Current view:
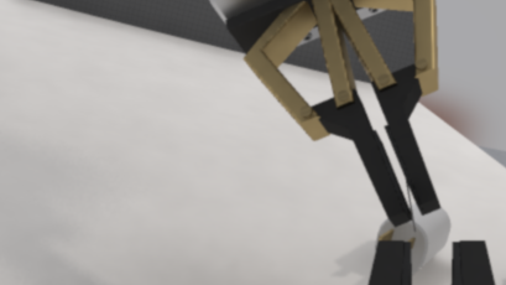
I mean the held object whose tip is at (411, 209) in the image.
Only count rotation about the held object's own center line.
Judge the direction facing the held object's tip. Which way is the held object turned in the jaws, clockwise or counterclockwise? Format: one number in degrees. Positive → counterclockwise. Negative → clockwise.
-14
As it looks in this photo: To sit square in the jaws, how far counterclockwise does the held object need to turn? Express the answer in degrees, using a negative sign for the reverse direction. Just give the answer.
14
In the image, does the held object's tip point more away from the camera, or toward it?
toward
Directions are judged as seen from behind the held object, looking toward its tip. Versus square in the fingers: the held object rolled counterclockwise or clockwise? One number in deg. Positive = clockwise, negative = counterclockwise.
-14
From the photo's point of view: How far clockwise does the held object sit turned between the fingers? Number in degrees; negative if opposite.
14
